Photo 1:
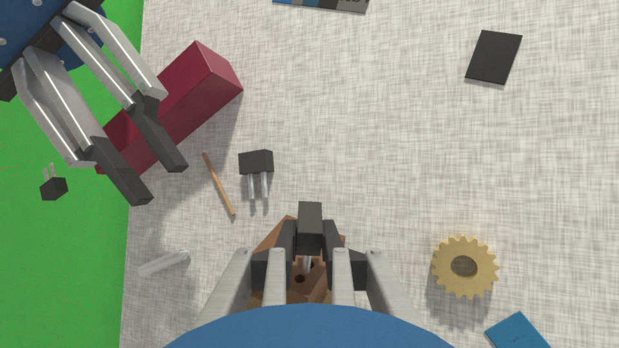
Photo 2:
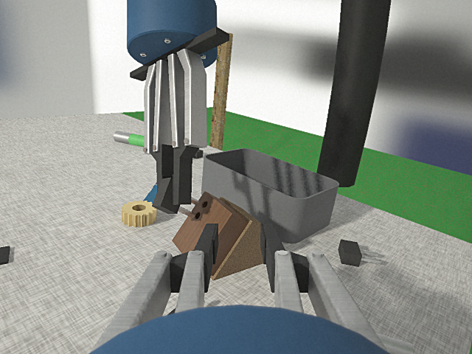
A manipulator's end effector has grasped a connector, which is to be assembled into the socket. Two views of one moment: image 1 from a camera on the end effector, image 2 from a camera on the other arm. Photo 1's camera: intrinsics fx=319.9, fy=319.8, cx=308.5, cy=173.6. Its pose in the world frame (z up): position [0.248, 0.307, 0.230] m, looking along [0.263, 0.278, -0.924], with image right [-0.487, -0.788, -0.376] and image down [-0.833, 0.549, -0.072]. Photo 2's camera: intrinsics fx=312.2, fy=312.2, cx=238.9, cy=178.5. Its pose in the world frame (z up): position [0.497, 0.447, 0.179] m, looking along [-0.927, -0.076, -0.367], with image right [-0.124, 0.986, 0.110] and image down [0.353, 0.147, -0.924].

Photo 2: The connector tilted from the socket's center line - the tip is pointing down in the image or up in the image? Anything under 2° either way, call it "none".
none

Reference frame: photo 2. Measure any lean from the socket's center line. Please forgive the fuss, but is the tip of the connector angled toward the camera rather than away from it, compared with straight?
Yes

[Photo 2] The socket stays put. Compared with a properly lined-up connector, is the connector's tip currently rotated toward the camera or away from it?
The tip is rotated 3.1° toward the camera.

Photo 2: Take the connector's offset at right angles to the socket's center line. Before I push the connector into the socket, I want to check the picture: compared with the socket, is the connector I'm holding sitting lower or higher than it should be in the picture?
lower

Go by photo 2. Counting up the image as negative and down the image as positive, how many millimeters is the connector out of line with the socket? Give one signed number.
+1.8 mm

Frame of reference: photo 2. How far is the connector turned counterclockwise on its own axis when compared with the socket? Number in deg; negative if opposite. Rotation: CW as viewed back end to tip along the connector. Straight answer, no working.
27.8
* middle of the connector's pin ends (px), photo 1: (305,262)
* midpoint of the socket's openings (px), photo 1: (304,270)
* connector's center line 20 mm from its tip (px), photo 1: (308,239)
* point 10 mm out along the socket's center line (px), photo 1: (304,259)
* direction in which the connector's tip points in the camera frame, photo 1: [-0.07, 0.82, 0.57]
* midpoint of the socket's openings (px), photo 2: (200,209)
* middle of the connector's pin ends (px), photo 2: (195,209)
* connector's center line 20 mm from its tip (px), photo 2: (177,200)
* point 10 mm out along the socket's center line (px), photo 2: (192,205)
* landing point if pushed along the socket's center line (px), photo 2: (199,211)
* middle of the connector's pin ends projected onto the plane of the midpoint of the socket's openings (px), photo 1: (305,268)
